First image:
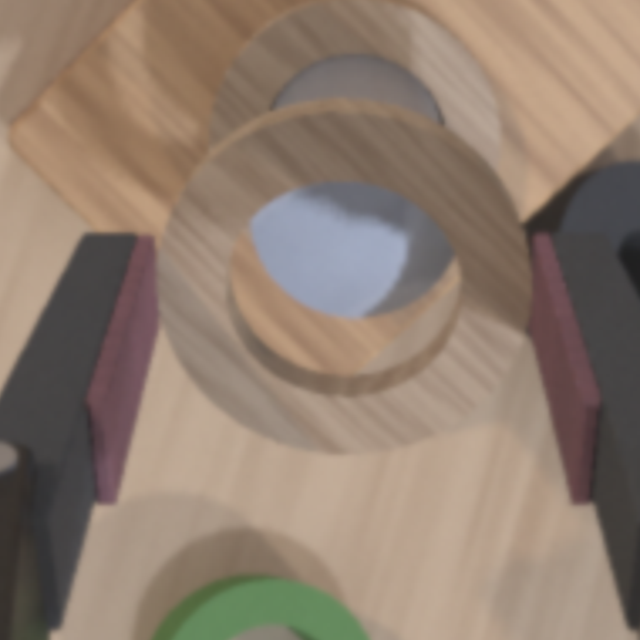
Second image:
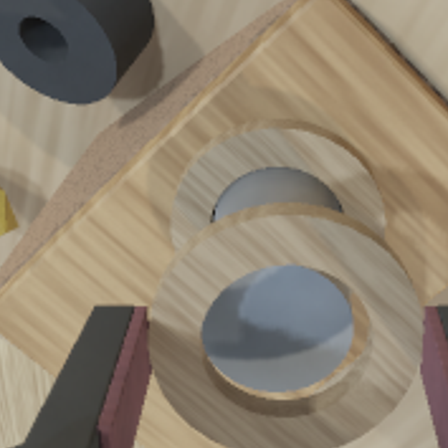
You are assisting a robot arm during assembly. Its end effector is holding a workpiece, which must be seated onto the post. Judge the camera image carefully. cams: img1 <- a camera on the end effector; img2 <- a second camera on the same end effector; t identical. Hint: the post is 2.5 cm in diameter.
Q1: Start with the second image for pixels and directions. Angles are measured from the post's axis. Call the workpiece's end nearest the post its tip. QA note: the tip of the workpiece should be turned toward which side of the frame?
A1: Right
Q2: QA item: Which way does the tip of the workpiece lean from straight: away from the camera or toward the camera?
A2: The tip leans 5° away from the camera.
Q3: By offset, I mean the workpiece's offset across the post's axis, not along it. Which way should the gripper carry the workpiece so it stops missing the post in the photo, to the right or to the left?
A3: It should carry it to the left.
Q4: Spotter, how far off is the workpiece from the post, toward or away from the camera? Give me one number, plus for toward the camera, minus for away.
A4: +4.6 mm
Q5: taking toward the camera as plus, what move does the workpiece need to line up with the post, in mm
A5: -4.6 mm
